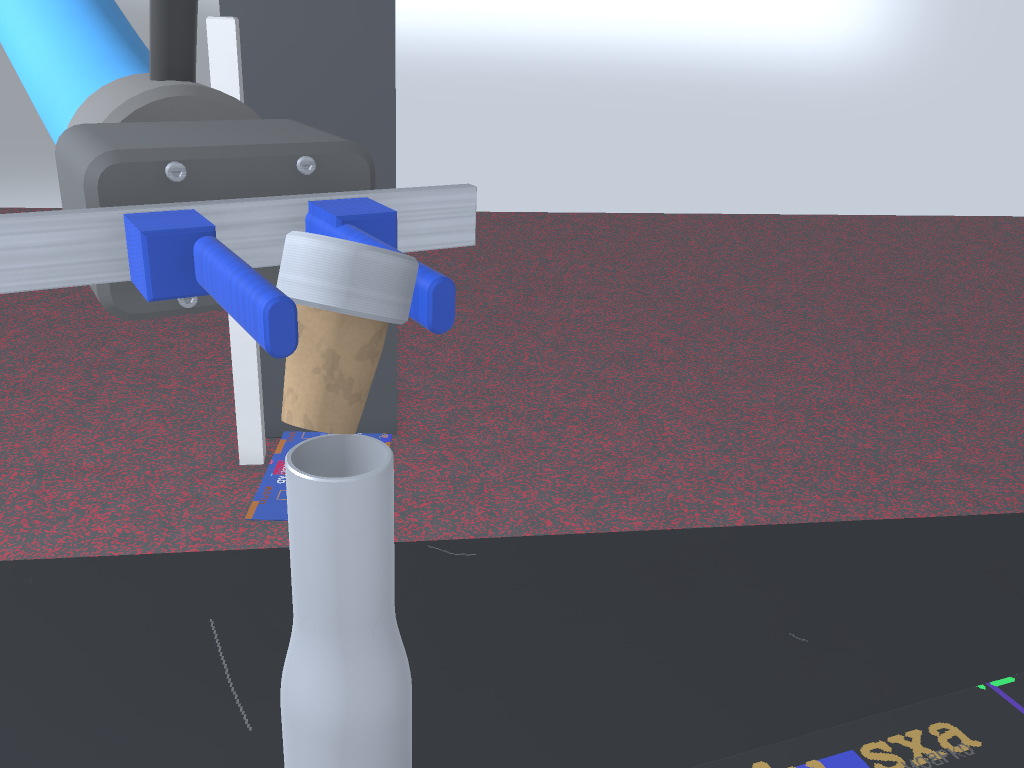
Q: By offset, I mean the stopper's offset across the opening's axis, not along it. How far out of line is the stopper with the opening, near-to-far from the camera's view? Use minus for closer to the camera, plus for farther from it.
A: +1.3 mm

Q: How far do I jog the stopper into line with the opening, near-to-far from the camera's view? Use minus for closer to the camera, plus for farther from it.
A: -1.3 mm

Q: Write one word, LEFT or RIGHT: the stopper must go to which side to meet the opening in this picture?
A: RIGHT

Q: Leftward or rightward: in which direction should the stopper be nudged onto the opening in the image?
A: Rightward

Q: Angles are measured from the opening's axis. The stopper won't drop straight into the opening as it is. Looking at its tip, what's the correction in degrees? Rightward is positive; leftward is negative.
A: +13°

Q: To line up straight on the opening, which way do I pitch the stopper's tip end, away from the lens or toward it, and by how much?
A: Away from the lens, 16°

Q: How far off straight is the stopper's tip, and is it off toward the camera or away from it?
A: 16°, toward the camera

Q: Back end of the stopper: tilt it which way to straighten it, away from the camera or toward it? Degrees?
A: Toward the camera, 16°
